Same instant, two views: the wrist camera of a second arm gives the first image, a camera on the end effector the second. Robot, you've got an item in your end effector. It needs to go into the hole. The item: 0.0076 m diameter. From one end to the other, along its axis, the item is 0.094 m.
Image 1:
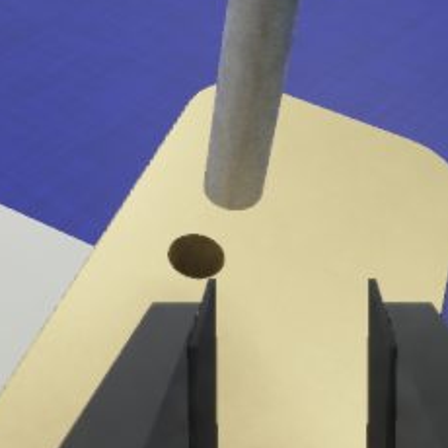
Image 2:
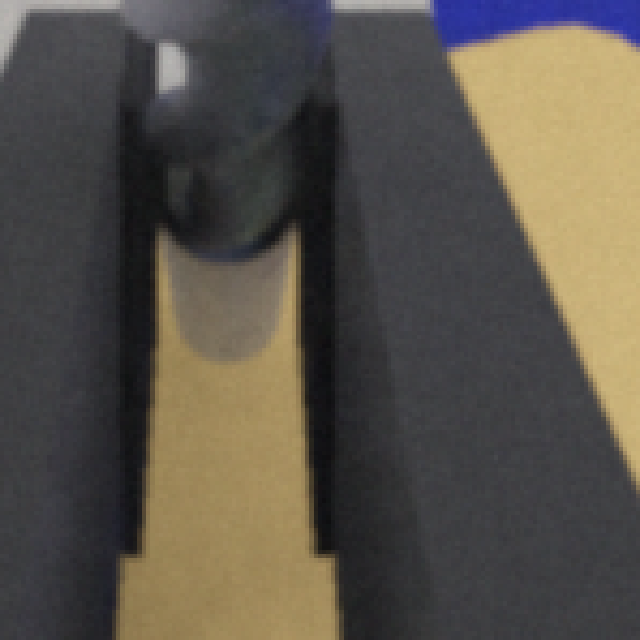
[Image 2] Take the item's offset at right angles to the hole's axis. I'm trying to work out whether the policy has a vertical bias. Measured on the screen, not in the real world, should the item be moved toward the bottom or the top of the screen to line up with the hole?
Top
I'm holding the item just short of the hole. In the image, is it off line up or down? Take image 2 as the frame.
down
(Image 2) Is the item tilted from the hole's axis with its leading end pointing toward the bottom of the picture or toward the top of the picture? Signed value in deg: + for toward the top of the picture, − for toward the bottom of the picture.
-2.7
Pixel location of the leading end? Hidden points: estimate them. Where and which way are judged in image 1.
(232, 192)
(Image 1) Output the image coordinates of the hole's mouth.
(196, 255)
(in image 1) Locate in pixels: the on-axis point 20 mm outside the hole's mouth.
(221, 152)
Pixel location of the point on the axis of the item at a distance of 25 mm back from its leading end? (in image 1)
(258, 33)
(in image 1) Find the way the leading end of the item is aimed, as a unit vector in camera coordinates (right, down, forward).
[-0.16, 0.74, 0.65]
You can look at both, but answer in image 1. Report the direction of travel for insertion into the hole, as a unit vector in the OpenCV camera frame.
[-0.22, 0.74, 0.63]
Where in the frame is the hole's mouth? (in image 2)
(221, 285)
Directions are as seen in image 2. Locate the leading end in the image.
(227, 307)
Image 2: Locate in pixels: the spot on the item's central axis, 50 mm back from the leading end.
(227, 149)
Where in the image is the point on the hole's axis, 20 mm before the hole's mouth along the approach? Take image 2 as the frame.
(234, 254)
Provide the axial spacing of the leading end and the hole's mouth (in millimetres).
15.1 mm
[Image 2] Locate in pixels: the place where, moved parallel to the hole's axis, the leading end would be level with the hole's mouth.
(218, 326)
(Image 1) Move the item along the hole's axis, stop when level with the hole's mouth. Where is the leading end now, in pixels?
(212, 268)
